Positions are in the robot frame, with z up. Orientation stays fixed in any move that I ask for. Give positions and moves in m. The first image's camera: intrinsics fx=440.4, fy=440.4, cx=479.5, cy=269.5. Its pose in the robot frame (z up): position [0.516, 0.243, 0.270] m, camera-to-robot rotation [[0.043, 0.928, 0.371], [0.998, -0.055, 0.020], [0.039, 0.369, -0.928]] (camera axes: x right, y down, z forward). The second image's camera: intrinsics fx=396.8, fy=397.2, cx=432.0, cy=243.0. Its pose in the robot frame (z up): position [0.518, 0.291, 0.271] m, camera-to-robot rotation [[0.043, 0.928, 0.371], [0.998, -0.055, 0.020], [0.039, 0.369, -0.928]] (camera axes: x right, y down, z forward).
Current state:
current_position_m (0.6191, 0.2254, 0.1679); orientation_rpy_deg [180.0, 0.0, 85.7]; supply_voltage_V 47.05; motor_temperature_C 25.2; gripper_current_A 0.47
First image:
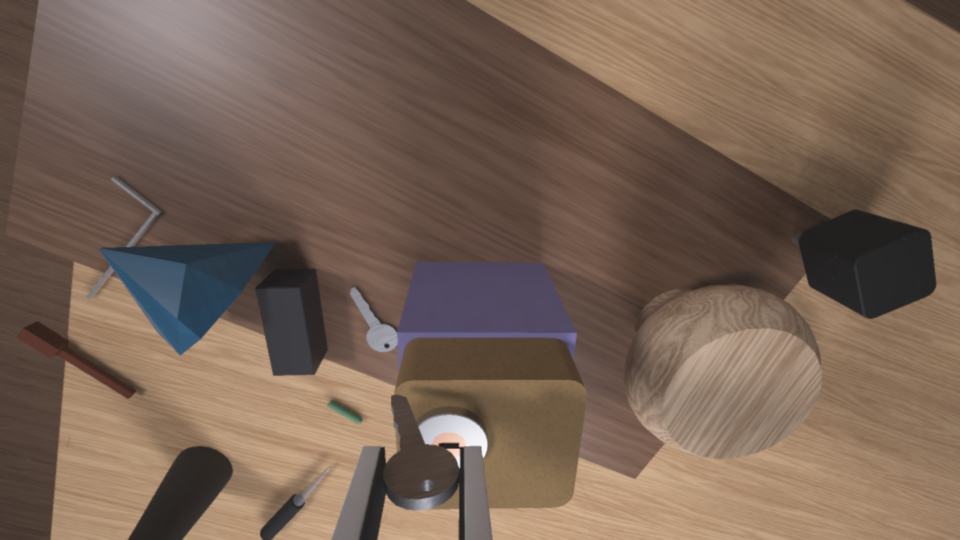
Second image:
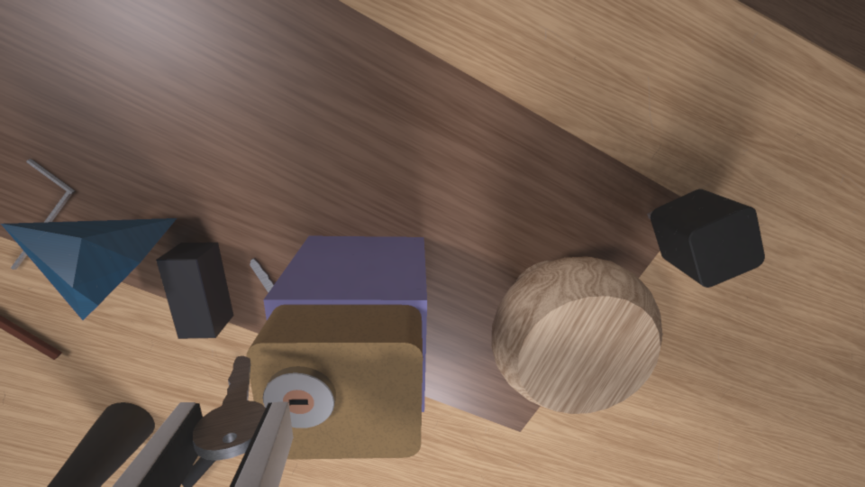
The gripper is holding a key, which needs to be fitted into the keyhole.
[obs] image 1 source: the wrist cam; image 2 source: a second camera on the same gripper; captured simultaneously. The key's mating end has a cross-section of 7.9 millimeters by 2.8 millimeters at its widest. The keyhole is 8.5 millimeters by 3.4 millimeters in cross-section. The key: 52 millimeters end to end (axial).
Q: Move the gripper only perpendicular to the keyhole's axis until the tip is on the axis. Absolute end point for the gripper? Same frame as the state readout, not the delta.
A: (0.6469, 0.2438, 0.1679)
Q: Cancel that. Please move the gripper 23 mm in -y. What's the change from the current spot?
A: (0.0000, -0.0230, 0.0000)
